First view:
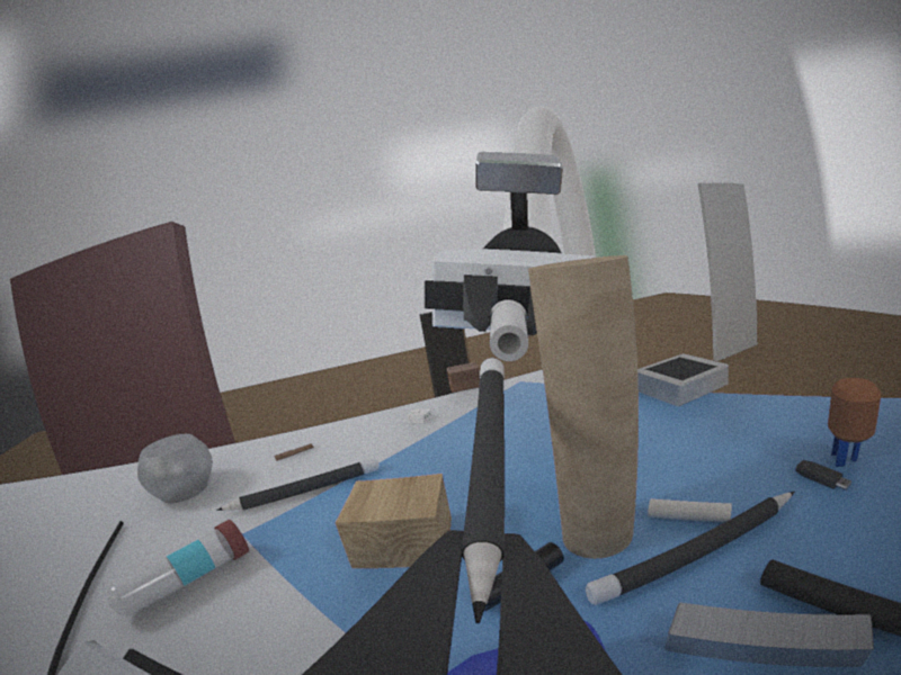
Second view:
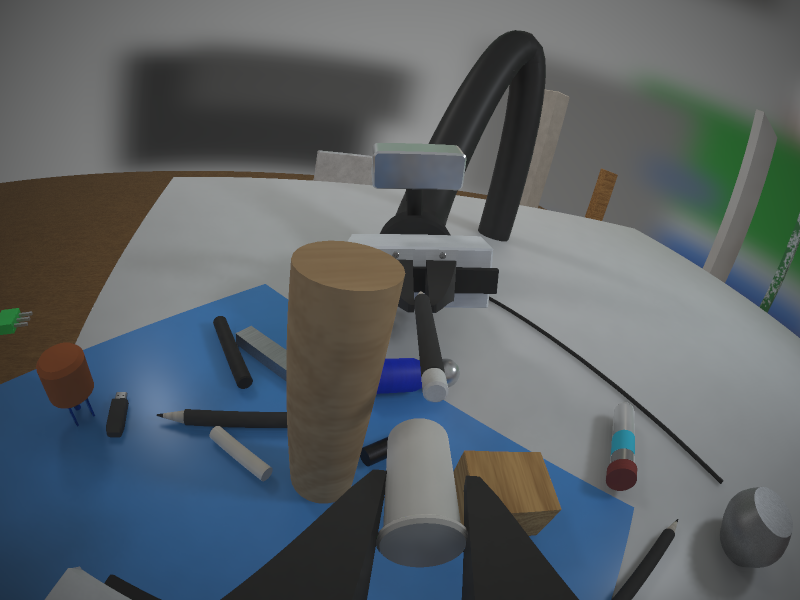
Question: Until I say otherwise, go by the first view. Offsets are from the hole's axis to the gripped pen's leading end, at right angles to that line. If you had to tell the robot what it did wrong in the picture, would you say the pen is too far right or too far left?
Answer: I'd say it's too far left.
